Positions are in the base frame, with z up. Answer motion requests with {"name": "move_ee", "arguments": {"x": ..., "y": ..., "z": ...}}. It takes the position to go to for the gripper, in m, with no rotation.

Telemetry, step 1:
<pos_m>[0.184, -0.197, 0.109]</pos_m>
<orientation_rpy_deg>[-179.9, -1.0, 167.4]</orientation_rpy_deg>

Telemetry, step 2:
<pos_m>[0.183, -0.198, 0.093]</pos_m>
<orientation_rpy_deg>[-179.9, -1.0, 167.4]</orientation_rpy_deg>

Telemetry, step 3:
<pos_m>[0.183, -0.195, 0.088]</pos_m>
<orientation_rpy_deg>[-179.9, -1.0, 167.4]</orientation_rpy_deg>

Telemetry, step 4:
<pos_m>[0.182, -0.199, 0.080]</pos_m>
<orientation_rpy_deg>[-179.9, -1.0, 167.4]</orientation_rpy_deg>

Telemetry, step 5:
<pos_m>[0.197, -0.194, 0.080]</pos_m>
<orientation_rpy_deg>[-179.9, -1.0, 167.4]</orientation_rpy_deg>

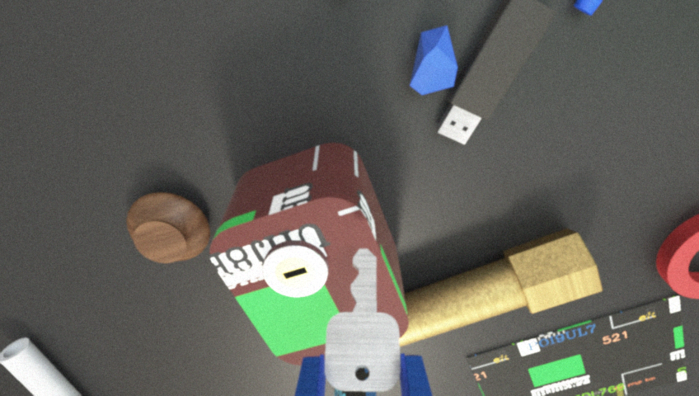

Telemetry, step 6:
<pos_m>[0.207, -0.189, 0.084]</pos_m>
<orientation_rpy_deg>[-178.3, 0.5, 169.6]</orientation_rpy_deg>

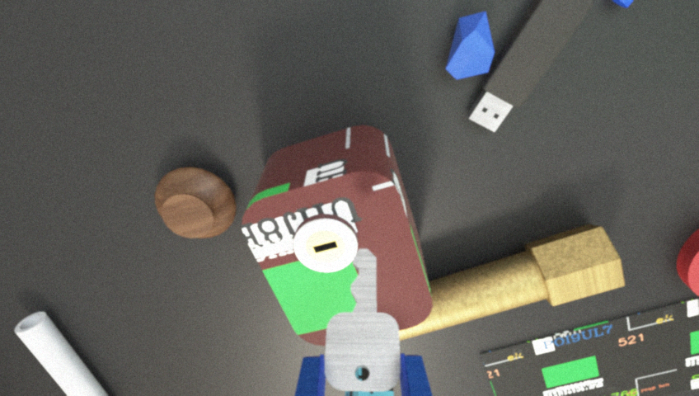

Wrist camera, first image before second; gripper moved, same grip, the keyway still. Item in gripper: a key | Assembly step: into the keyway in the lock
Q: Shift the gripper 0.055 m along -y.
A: {"name": "move_ee", "arguments": {"x": 0.207, "y": -0.244, "z": 0.084}}
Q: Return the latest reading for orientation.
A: [-178.3, 0.5, 169.6]
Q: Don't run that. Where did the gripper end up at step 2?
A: [0.183, -0.198, 0.093]
